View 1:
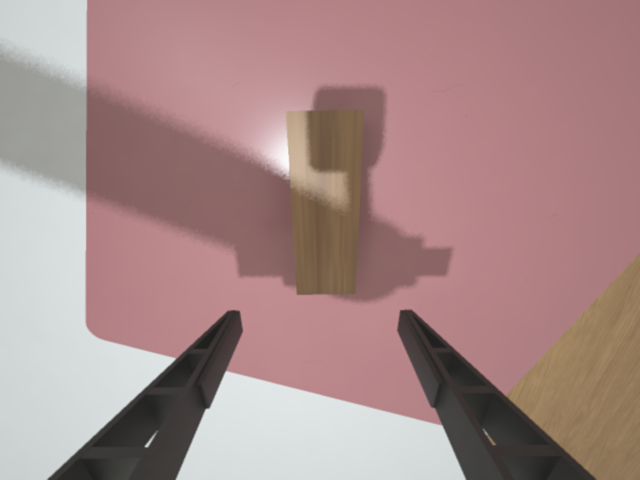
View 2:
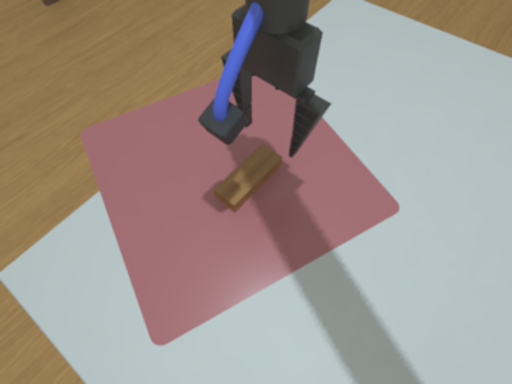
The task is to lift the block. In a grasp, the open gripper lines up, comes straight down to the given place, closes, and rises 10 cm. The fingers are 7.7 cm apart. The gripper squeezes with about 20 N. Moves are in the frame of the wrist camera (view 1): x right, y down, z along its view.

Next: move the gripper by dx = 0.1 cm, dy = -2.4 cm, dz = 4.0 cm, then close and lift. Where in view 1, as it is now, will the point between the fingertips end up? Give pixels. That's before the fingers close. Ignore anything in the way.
(321, 263)

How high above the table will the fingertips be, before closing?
2.0 cm

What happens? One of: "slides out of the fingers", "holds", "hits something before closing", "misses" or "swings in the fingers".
holds

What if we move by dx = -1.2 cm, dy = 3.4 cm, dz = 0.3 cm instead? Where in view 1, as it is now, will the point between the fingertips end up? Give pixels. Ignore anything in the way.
(297, 386)

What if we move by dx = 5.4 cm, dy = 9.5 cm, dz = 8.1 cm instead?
(383, 398)
